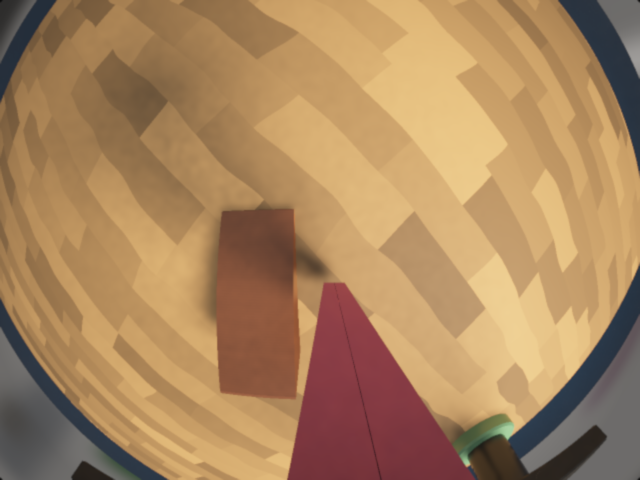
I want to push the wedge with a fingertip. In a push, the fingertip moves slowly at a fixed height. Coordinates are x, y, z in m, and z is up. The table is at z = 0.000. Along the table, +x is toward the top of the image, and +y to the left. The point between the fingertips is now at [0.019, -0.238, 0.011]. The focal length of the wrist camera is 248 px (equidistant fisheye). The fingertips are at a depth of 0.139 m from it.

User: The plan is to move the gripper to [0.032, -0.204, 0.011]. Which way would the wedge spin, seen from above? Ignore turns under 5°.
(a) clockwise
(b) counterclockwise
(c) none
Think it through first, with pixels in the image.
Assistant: The push goes from [333, 288] to [272, 265].
In the image, it goes mostly left.
The center of mass is at [259, 319]. Projected to the push's height, it's at [261, 315].
The push's line passes above the center of mass.
Pushing left, above the center of mass, turns it counterclockwise.
Answer: b

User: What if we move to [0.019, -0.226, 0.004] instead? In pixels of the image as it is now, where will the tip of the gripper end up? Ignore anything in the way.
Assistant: [313, 284]

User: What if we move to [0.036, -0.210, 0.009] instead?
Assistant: [283, 257]

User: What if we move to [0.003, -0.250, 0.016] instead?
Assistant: [354, 315]

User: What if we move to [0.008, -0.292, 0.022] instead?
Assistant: [426, 310]

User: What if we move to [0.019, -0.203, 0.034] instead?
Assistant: [265, 306]
